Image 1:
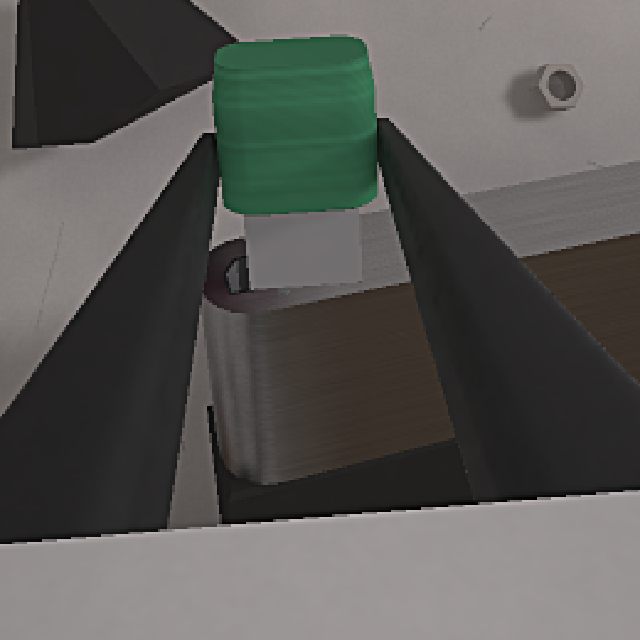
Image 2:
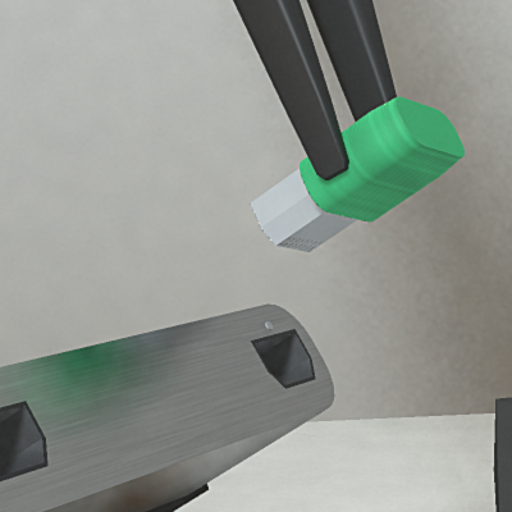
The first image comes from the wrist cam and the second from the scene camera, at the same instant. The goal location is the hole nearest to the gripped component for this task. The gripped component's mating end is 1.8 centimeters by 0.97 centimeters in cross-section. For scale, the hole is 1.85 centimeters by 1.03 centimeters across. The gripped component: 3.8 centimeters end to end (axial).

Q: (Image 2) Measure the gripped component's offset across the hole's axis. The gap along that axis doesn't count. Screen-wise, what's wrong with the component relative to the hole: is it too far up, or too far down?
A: It's too far up on the screen.
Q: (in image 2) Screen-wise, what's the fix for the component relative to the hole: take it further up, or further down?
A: Take it further down on the screen.
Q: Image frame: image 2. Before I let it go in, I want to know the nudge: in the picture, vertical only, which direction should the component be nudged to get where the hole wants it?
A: Down
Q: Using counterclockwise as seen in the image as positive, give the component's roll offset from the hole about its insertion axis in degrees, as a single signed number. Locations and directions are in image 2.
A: -13
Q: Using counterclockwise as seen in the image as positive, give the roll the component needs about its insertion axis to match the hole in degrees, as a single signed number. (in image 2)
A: 13
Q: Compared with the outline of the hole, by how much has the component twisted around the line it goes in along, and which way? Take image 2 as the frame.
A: Clockwise, 13°.
